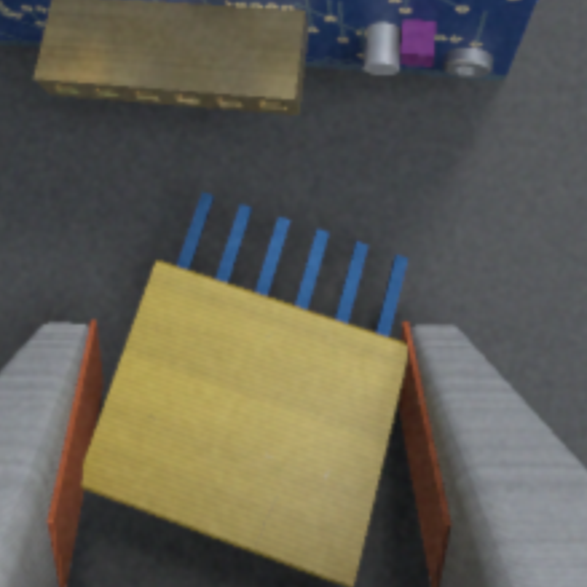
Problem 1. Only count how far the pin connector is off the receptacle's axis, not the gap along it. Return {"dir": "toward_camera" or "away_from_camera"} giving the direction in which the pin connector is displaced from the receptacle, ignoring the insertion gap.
{"dir": "away_from_camera"}
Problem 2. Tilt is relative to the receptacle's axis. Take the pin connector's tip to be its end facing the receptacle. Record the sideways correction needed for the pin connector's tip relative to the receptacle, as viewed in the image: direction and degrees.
Left, 11°
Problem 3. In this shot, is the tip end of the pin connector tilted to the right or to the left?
It's tilted to the right.
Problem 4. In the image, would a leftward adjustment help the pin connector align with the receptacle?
Yes
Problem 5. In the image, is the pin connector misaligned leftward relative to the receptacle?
No
